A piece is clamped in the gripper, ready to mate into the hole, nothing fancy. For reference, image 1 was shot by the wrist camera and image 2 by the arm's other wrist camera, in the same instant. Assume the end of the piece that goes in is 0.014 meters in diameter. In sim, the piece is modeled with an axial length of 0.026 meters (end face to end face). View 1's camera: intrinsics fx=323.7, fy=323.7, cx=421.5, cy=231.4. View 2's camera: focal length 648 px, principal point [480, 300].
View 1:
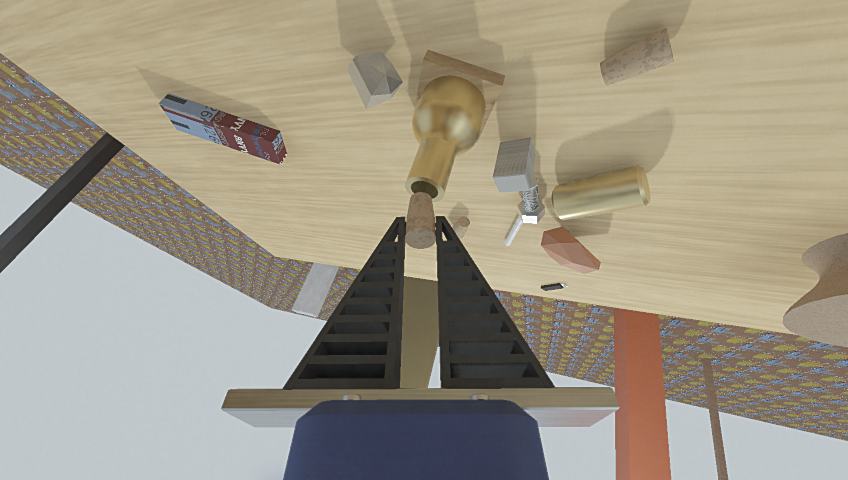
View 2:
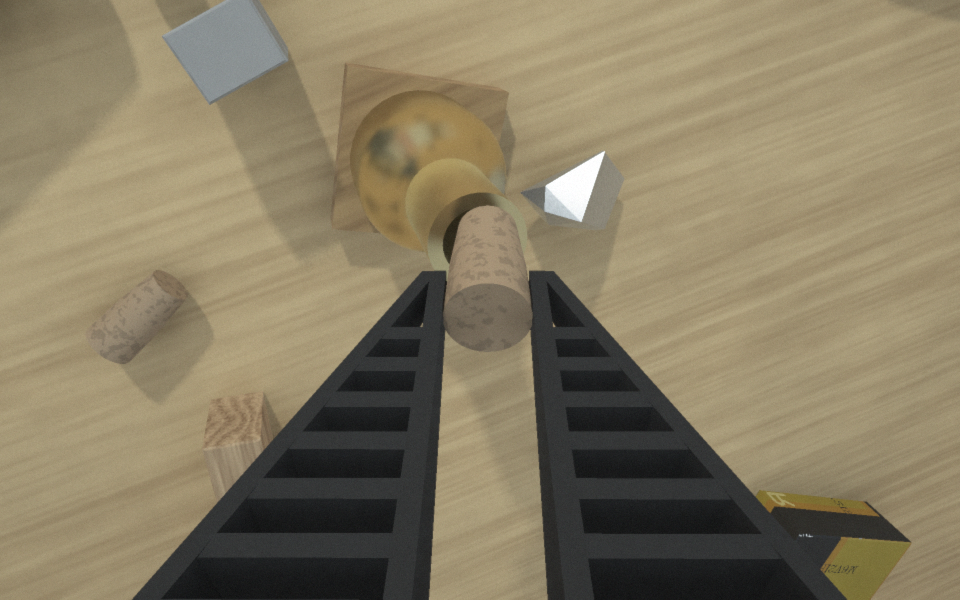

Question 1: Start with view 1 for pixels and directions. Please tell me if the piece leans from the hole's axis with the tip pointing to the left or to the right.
left

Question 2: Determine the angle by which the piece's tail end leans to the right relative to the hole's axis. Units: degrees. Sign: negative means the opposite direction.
12
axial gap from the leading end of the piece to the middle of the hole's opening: 0.41 cm
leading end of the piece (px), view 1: [420, 200]
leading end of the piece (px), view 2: [487, 231]
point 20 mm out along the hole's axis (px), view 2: [507, 282]

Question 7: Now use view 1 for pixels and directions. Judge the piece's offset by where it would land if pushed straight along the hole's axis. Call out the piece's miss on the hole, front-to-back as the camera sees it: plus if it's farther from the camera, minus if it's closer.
+3.9 mm
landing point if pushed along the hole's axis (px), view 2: [482, 224]
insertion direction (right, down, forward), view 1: [0.27, -0.84, 0.47]
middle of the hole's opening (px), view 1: [424, 190]

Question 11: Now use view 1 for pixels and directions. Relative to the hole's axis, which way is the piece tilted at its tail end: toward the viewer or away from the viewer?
toward
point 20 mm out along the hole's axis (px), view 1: [413, 222]
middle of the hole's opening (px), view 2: [478, 242]
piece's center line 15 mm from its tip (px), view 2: [487, 277]
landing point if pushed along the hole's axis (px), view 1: [423, 194]
